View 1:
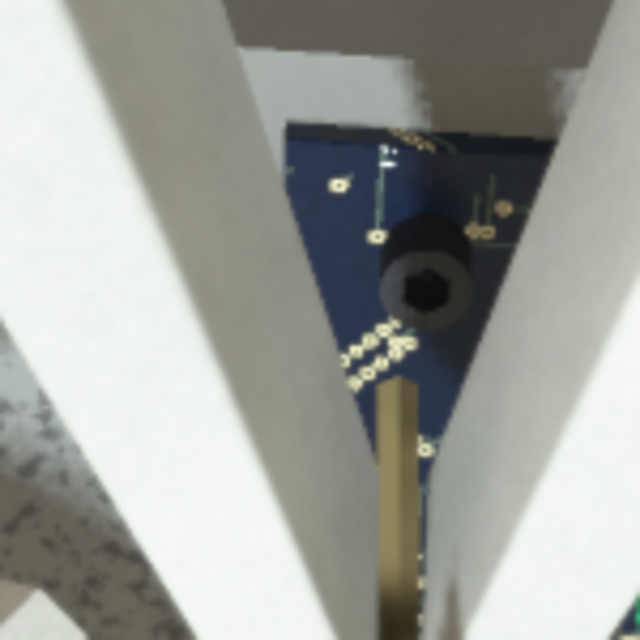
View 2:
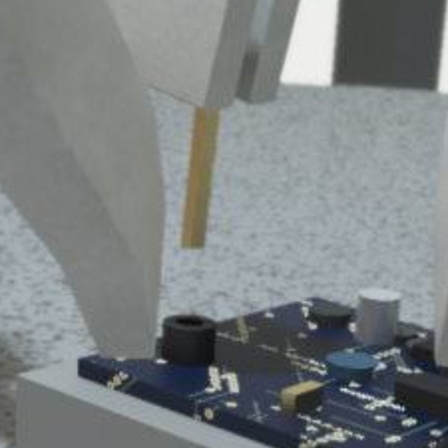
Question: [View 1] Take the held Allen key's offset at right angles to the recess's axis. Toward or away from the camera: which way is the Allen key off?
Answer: Away from the camera
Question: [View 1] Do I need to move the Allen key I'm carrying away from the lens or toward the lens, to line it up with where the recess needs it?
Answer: I need to move it toward the lens.
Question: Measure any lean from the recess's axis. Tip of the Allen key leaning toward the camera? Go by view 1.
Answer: Yes
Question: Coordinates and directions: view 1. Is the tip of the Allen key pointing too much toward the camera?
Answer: Yes
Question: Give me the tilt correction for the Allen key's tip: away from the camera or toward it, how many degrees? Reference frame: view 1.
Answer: Away from the camera, 4°
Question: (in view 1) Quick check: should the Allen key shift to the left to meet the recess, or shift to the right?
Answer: It should shift to the right.
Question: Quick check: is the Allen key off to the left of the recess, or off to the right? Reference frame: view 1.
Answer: It's off to the left.
